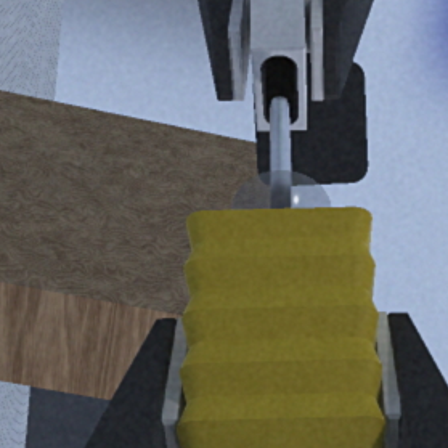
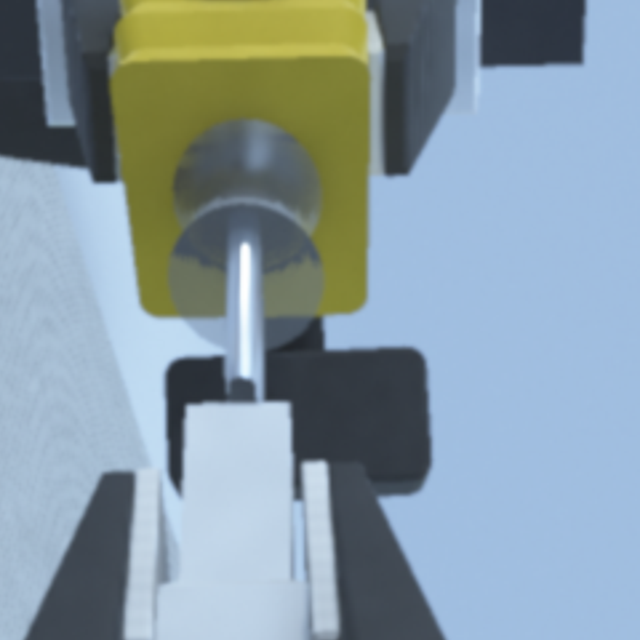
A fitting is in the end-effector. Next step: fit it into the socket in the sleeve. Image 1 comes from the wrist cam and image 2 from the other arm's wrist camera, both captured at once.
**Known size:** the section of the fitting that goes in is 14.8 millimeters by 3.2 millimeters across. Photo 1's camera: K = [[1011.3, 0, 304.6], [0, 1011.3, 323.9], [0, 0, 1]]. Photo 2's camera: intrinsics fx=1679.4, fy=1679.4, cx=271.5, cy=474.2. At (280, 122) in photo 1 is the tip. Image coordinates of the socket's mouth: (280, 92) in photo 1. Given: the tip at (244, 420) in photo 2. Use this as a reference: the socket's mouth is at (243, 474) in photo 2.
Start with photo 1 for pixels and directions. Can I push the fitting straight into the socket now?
Yes. It's lined up and straight, so push it straight in.
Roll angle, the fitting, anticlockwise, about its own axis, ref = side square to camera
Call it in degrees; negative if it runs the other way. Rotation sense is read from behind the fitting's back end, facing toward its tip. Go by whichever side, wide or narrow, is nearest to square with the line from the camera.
1
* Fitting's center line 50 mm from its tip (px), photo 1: (284, 381)
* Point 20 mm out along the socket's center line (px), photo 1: (281, 183)
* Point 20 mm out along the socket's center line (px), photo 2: (245, 322)
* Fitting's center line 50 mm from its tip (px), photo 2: (248, 94)
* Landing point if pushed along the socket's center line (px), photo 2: (243, 474)
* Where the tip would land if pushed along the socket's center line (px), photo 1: (280, 92)
